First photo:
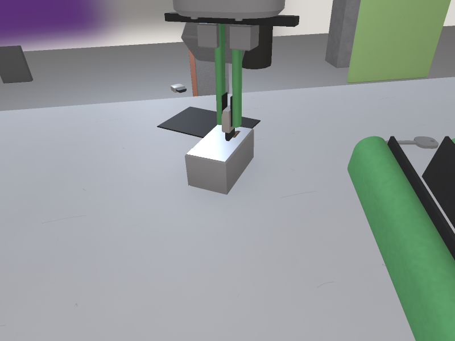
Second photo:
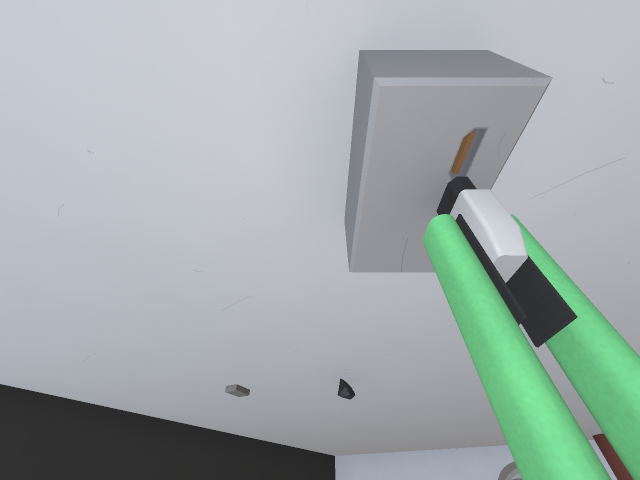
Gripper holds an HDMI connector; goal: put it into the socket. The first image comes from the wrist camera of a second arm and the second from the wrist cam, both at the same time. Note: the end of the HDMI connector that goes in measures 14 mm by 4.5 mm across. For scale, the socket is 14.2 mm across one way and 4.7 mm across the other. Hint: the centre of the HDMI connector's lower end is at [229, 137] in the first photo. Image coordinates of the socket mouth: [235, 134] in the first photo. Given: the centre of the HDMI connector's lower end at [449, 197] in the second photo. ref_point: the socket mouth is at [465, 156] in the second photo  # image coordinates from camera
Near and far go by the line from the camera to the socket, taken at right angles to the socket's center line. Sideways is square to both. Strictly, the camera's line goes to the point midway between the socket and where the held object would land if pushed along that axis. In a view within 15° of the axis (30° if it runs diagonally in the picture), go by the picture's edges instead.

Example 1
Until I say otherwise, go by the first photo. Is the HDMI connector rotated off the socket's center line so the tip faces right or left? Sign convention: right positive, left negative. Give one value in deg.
0.0

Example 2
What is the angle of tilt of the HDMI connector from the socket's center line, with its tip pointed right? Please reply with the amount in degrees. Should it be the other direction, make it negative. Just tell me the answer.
0.0

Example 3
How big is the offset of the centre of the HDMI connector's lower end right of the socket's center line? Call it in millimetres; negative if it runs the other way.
-5

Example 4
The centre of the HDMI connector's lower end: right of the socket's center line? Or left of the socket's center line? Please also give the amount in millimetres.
Left, 5 mm

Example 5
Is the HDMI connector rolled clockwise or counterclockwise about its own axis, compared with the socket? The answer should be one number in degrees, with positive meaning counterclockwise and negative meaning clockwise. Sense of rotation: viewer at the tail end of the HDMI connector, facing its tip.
0.0

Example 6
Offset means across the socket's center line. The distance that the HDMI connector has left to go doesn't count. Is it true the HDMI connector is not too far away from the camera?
Yes

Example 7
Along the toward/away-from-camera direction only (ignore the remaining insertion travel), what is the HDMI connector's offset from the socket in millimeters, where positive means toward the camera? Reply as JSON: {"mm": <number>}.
{"mm": 10}
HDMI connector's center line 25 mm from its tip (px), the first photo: [229, 111]
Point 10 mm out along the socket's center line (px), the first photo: [235, 124]
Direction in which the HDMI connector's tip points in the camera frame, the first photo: [0.03, 0.84, 0.54]
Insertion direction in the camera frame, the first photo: [0.03, 0.84, 0.54]
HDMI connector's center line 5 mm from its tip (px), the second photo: [455, 208]
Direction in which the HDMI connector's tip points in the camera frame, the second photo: [0.01, -0.71, 0.71]
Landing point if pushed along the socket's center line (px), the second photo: [447, 193]
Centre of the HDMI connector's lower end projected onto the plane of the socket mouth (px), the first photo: [229, 139]
